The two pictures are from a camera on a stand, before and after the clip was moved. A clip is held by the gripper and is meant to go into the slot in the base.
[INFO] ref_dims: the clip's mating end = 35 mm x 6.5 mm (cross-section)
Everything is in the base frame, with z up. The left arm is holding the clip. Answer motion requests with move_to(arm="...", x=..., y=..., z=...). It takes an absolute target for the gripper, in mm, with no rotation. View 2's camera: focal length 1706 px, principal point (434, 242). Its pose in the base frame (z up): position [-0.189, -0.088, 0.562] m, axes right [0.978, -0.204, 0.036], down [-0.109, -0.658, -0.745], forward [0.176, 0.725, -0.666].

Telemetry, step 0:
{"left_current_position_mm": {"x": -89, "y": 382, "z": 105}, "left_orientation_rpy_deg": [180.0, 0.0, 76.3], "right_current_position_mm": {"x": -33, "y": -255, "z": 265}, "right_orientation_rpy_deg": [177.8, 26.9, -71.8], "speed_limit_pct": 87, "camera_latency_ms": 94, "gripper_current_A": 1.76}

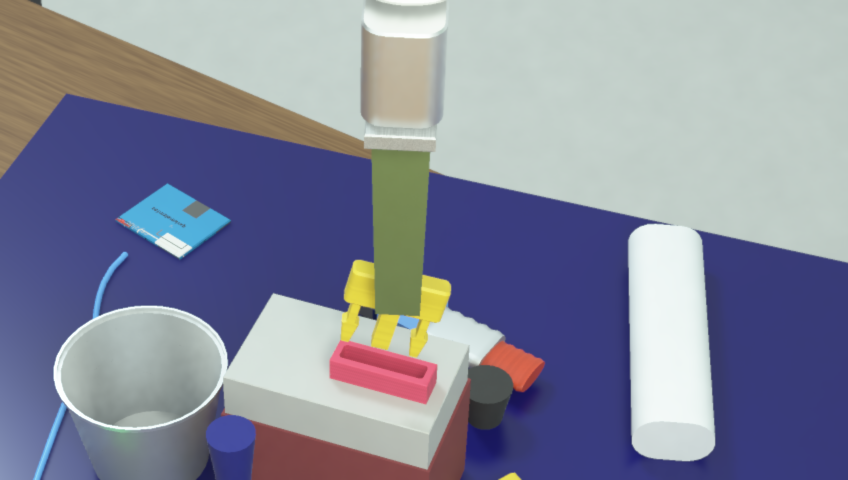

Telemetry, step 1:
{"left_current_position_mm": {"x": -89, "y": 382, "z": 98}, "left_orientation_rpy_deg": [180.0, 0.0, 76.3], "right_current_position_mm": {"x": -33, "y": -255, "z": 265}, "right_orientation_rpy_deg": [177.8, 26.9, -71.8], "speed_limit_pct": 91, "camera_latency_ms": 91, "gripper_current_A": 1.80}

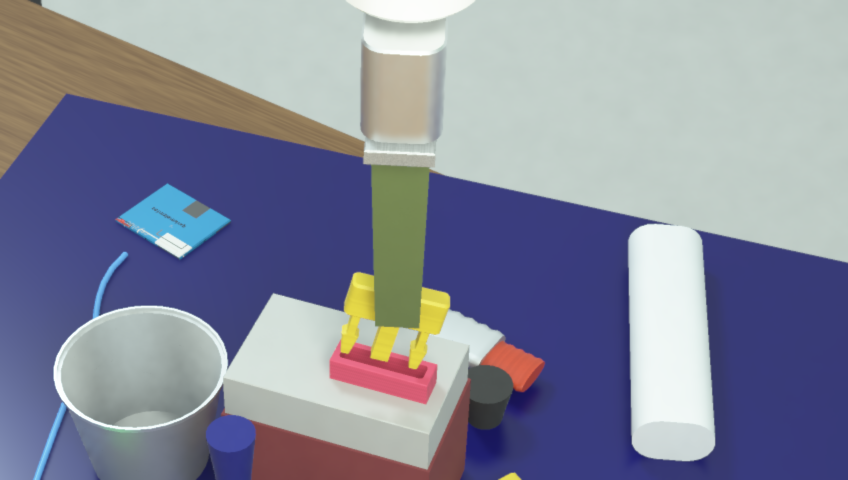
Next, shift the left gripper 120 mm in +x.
move_to(arm="left", x=31, y=382, z=98)
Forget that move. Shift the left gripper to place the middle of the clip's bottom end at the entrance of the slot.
move_to(arm="left", x=-86, y=387, z=89)
